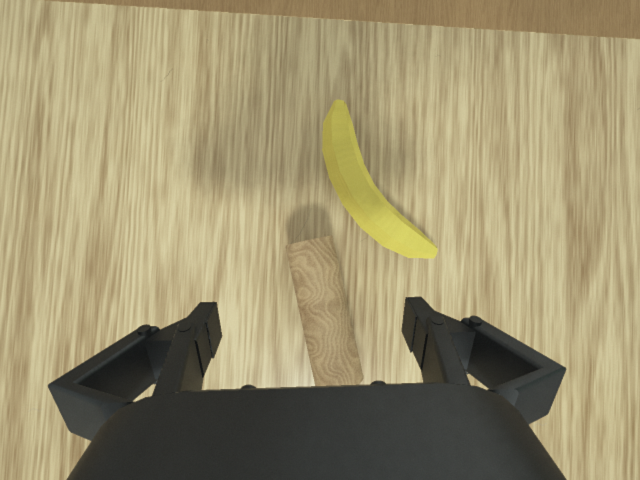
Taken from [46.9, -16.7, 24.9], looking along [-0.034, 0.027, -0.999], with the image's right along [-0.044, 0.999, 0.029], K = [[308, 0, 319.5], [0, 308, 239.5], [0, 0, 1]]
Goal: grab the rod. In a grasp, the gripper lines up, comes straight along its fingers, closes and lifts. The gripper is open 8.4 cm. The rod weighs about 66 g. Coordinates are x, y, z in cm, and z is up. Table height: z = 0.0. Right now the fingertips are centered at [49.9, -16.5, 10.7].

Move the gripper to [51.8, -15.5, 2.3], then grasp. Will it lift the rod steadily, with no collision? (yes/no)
yes
